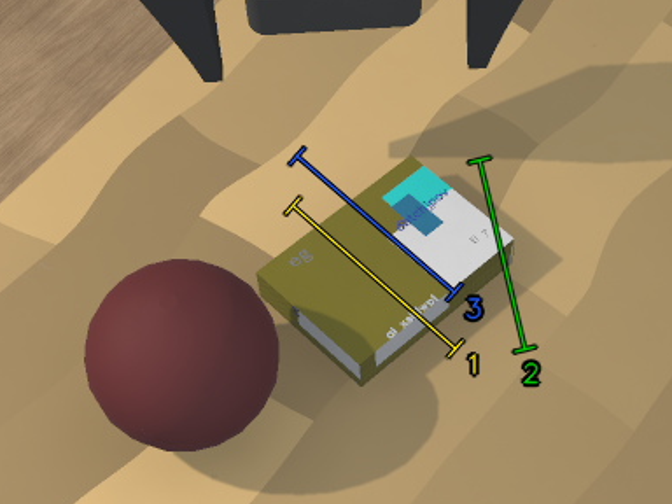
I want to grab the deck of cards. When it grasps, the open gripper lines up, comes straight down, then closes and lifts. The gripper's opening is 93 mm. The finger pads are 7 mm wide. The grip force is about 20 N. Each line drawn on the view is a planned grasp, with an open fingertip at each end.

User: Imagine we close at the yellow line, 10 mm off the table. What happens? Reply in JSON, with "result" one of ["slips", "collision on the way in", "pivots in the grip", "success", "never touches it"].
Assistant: {"result": "success"}
